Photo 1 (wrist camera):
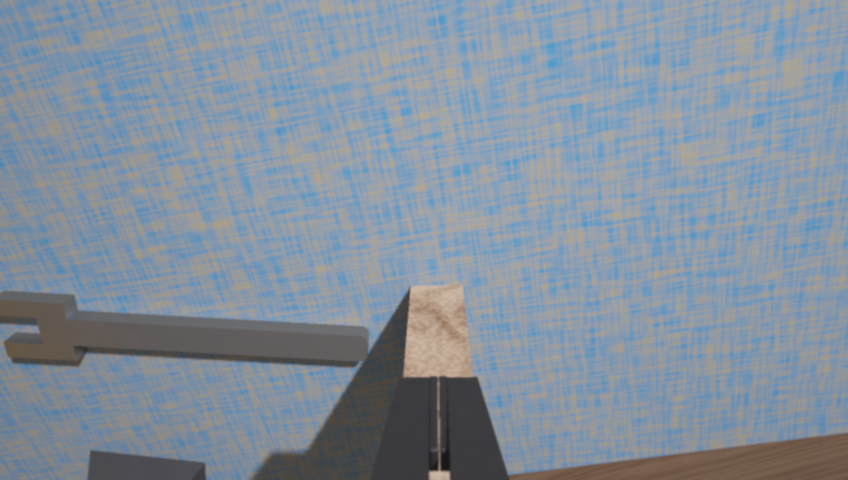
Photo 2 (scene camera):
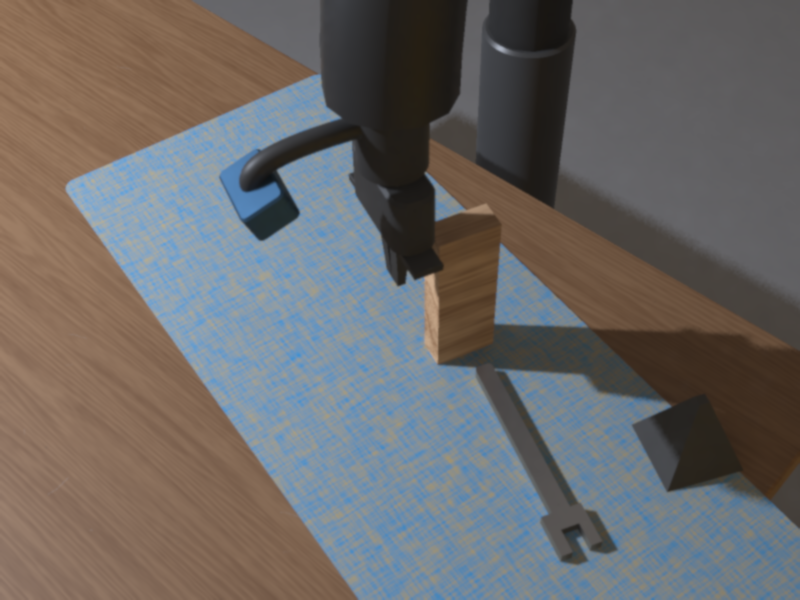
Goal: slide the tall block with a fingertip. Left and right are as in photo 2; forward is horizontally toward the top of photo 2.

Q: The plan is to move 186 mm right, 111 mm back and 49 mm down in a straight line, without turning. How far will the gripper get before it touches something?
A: All the way
